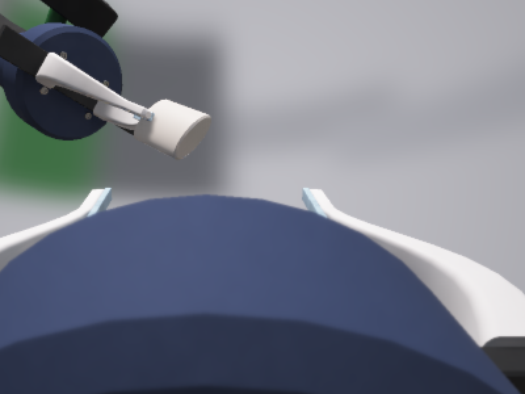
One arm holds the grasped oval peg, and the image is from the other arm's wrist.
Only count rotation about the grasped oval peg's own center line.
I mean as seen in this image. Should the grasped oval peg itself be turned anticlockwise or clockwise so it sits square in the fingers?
anticlockwise

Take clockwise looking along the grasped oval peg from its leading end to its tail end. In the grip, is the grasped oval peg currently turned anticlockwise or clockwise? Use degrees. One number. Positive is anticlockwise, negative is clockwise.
-16

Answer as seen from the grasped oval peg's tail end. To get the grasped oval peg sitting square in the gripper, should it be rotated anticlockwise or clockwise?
clockwise

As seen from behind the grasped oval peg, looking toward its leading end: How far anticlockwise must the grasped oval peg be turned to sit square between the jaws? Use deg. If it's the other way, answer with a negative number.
-16
